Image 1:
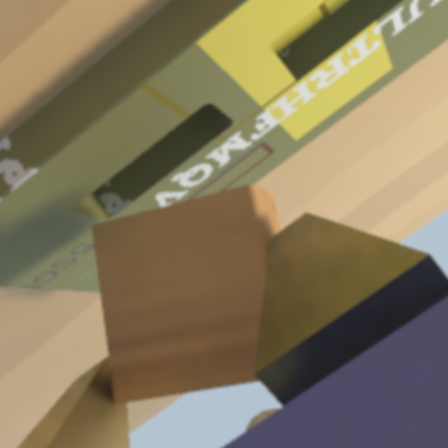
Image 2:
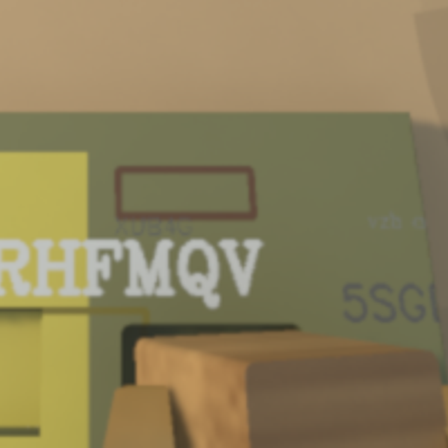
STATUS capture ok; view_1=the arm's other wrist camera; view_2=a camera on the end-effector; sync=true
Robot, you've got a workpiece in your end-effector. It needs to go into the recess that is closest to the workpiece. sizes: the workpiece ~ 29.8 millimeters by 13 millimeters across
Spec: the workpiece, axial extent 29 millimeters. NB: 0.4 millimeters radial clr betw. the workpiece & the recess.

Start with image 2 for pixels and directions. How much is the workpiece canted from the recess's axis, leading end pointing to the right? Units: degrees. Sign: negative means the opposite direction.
-22.7
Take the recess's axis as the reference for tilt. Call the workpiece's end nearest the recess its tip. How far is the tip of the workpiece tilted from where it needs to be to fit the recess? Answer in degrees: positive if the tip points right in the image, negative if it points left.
-22.7°
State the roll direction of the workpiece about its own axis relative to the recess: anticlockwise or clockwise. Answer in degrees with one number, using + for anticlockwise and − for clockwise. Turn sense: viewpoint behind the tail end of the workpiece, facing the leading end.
0.0
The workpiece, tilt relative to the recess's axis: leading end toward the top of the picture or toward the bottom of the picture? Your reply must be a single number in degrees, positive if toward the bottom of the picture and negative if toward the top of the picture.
1.2
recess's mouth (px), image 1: (155, 165)
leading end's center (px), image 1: (182, 210)
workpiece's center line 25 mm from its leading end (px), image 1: (208, 360)
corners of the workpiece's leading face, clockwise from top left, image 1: (88, 225), (253, 183), (275, 195), (123, 232)
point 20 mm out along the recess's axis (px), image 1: (213, 259)
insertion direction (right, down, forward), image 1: [-0.50, -0.77, 0.40]
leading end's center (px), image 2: (224, 382)
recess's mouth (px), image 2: (214, 370)
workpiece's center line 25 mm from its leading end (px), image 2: (330, 410)
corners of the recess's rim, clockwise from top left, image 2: (120, 323), (303, 323), (311, 419), (121, 419)
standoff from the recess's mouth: 10 mm
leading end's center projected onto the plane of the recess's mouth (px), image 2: (214, 370)
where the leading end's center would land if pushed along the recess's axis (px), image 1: (154, 165)
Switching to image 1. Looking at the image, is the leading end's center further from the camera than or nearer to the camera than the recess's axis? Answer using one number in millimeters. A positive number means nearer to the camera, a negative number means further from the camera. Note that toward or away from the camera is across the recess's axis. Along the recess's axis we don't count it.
0
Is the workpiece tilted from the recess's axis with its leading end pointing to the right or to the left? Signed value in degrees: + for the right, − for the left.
21.5
